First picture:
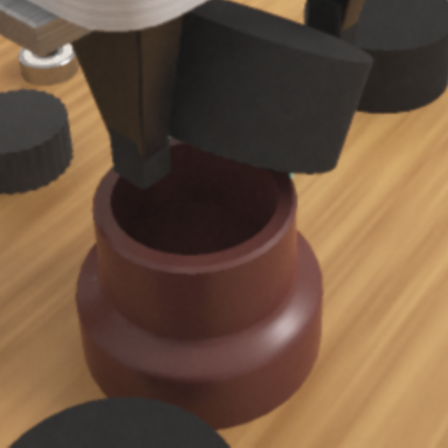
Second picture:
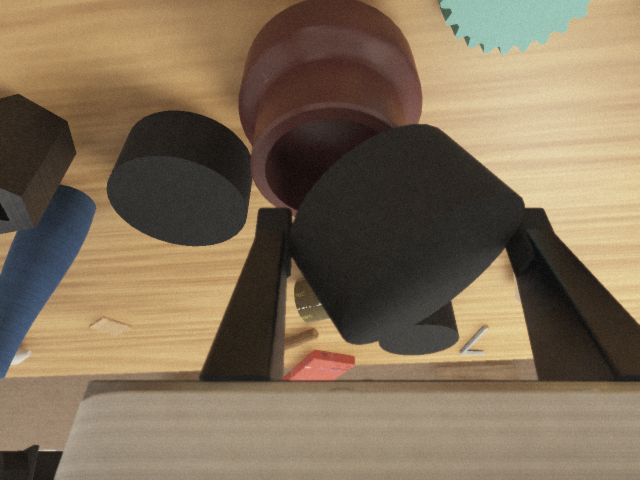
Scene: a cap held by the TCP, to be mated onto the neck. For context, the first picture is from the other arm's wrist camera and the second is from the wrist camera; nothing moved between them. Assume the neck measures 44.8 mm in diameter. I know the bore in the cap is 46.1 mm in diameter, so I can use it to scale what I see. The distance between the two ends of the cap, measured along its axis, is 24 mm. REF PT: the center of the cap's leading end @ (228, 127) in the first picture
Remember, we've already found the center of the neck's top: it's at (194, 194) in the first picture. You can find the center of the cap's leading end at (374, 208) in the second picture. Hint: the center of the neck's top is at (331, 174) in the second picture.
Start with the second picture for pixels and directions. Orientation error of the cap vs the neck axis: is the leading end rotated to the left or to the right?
Left
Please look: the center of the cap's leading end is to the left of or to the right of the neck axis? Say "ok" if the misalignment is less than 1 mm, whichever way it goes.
Right
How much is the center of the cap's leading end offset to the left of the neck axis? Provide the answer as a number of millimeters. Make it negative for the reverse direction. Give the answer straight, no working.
-10.8
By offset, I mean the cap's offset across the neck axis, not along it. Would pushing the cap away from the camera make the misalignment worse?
Yes
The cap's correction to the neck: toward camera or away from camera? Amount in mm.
Toward camera, 1.5 mm.
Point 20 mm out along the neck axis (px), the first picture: (190, 120)
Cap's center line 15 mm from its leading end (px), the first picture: (249, 62)
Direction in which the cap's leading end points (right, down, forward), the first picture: [-0.30, 0.94, 0.14]
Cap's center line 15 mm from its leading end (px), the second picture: (409, 249)
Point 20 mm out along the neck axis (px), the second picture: (332, 231)
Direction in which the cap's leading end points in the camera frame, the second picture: [-0.49, -0.69, 0.53]
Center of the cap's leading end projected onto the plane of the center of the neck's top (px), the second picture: (370, 175)
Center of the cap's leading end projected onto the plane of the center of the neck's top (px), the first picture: (229, 170)
